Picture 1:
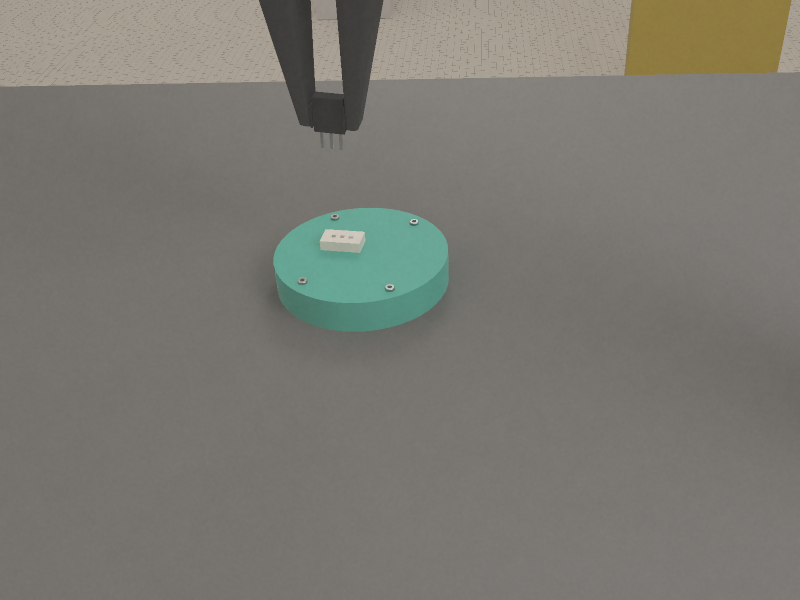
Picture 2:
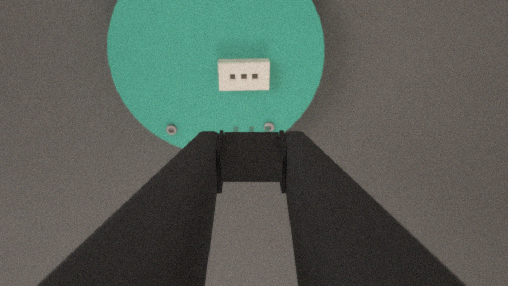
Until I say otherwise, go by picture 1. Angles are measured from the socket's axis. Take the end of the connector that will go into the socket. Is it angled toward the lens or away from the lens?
Away from the lens
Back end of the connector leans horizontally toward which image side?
Right
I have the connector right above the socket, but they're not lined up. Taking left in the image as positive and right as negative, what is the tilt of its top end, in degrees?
-2°
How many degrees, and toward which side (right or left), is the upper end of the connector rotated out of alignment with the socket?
2° to the right
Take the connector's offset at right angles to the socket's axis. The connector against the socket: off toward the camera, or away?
toward the camera
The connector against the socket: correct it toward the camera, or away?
away
